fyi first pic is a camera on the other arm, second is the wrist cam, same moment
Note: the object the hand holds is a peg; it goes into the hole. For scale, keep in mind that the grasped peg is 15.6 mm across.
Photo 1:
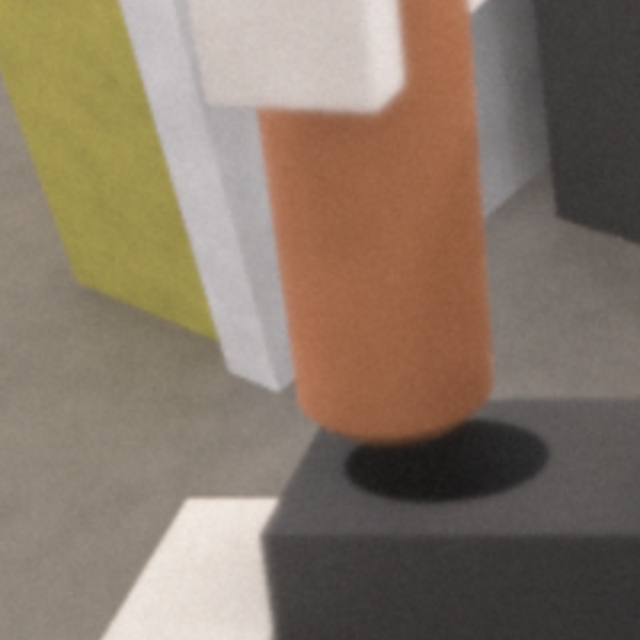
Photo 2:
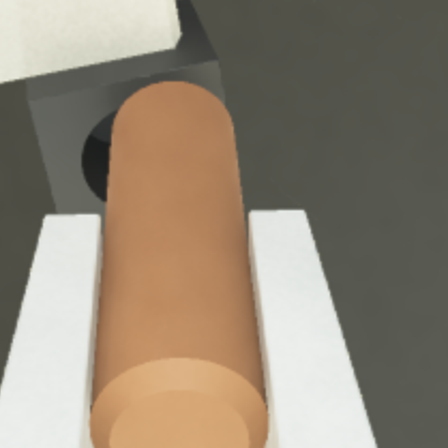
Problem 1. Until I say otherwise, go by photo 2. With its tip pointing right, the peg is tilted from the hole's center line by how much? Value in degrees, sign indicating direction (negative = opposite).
8
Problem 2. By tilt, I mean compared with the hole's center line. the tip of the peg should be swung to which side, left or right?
left
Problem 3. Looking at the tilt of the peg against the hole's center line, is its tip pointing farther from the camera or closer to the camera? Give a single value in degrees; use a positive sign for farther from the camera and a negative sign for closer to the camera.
0
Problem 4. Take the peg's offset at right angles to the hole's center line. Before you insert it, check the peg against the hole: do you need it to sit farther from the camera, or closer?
Farther
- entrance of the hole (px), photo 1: [447, 458]
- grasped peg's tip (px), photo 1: [398, 406]
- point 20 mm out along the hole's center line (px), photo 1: [427, 209]
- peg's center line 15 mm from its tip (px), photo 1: [380, 234]
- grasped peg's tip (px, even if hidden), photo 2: [172, 130]
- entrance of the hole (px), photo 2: [141, 159]
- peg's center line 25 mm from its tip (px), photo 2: [174, 235]
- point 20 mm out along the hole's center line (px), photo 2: [161, 235]
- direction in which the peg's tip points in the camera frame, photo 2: [0.00, -0.52, 0.85]
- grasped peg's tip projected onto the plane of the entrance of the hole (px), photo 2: [170, 122]
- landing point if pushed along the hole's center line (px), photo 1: [400, 435]
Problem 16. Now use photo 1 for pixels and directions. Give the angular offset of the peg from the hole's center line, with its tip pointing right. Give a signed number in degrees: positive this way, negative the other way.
1
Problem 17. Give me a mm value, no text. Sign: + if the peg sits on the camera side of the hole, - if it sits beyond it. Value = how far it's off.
-5.4
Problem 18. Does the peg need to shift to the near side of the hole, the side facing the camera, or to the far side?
near
